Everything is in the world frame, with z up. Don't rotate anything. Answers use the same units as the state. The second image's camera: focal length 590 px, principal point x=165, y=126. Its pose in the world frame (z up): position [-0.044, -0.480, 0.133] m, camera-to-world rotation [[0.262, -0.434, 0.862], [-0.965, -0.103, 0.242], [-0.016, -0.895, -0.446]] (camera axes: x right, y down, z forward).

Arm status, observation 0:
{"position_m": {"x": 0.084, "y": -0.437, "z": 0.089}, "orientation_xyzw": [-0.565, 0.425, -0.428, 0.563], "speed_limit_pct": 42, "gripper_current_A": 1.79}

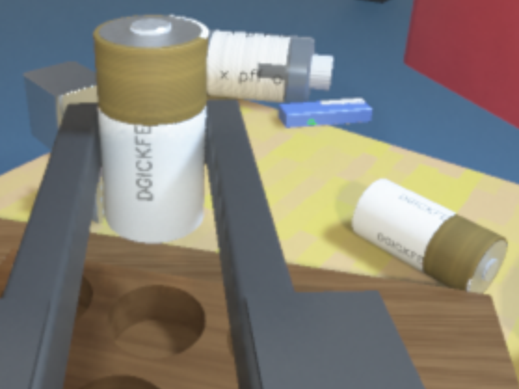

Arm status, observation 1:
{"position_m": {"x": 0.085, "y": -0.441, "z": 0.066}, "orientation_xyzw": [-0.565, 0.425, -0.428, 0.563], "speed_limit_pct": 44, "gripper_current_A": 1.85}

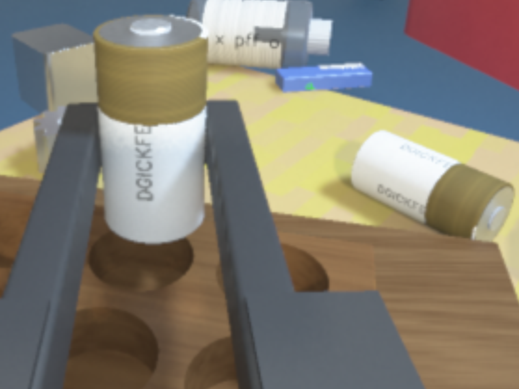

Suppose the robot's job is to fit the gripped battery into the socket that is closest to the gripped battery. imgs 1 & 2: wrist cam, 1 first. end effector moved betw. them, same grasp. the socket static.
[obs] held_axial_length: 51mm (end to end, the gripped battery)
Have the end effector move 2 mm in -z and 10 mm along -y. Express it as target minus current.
{"x": 0.000, "y": -0.010, "z": -0.002}

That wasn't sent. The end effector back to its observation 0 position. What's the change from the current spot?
{"x": -0.001, "y": 0.004, "z": 0.023}
